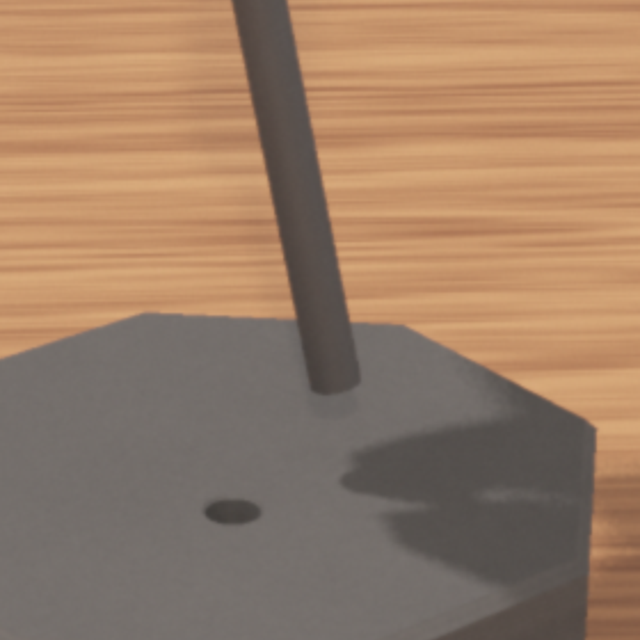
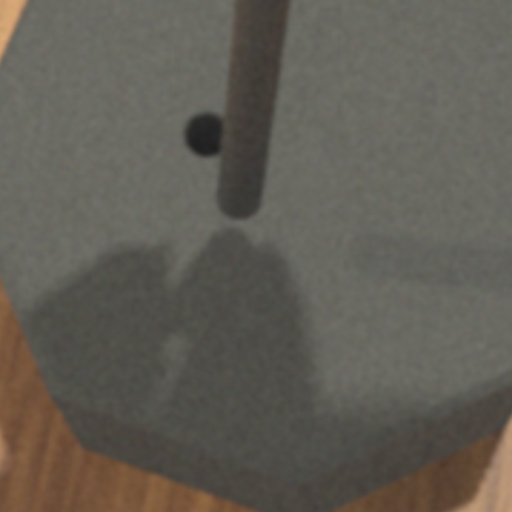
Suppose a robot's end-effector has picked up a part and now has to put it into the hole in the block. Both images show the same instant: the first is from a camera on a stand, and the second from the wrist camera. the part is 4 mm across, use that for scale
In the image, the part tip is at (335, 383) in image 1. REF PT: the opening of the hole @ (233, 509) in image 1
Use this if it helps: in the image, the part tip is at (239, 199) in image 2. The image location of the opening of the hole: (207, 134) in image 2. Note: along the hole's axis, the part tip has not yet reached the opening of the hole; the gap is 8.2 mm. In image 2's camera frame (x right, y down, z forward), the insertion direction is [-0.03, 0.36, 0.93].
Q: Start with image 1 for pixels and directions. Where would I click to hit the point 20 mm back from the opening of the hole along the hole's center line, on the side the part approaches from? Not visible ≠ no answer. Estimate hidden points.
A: (230, 271)
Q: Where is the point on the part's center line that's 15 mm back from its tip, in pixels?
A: (299, 203)
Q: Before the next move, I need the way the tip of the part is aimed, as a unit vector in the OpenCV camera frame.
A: [0.20, 0.89, 0.42]
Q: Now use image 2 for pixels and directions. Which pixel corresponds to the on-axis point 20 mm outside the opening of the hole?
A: (196, 55)
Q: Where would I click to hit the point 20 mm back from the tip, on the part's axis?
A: (253, 83)
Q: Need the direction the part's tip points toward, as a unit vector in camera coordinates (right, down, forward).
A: [-0.11, 0.51, 0.85]
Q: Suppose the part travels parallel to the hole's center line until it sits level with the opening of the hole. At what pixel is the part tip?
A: (241, 226)
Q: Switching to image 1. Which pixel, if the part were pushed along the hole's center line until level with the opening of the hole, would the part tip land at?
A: (335, 477)
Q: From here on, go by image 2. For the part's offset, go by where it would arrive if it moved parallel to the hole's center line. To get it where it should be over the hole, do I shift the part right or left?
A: left
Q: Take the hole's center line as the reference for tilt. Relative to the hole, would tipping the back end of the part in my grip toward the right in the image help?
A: No
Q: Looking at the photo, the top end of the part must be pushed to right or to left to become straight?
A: left
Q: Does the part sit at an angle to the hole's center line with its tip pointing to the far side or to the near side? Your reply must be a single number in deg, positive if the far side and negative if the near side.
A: -9
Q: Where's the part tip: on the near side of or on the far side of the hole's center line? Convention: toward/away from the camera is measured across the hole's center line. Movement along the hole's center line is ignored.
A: near side
